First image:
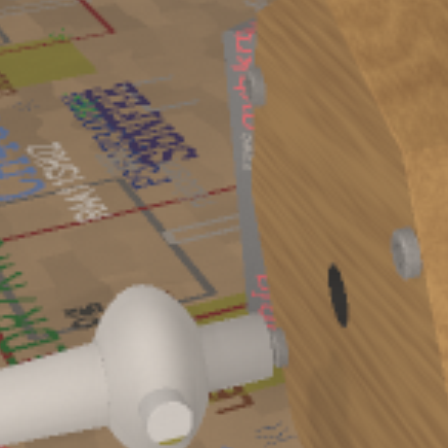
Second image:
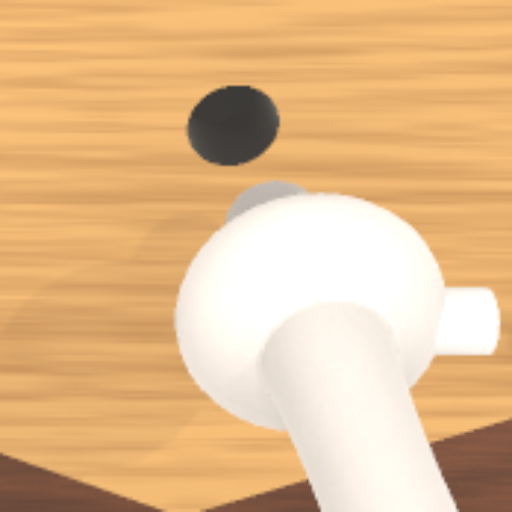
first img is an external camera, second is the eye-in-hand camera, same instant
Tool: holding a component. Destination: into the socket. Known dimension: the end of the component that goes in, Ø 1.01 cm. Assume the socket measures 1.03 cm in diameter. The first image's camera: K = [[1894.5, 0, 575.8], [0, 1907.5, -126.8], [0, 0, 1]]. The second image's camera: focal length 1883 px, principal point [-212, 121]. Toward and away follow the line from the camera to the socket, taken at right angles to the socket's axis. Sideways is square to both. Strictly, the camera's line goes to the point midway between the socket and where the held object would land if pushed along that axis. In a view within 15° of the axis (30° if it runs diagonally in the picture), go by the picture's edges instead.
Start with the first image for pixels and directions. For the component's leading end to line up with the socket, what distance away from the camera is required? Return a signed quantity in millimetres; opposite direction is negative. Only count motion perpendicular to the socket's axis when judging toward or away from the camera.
0
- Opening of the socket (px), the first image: [338, 295]
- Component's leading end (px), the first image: [265, 344]
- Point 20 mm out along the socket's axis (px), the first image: [214, 324]
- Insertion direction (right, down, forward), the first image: [0.91, -0.13, 0.39]
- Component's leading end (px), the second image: [271, 219]
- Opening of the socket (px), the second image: [233, 126]
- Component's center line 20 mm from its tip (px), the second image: [314, 327]
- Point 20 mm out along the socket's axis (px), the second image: [270, 219]
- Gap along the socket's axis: 13 mm
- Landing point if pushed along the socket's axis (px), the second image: [247, 160]
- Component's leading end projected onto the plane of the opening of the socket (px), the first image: [344, 326]
